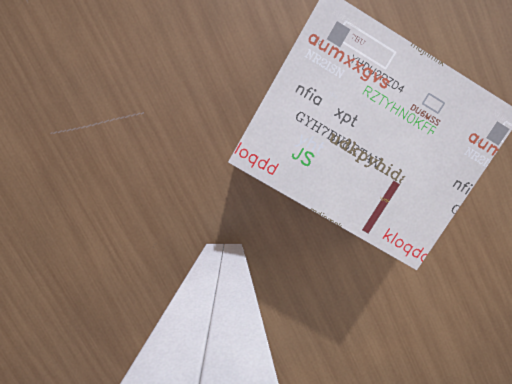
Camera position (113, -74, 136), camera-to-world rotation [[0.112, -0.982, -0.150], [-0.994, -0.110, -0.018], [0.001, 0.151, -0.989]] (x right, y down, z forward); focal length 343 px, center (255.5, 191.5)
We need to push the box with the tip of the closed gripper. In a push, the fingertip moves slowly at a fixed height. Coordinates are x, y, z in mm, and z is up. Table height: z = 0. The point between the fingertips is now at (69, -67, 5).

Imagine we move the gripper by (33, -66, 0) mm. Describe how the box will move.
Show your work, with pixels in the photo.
The push goes from (224, 248) to (403, 185).
In the photo, it goes mostly right.
The center of mass is at (353, 138). Projected to the push's height, it's at (341, 138).
The push's line passes below the center of mass.
Pushing right, below the center of mass, turns it counterclockwise.
Answer: It slides, and turns counterclockwise by about 30° (seen from above).
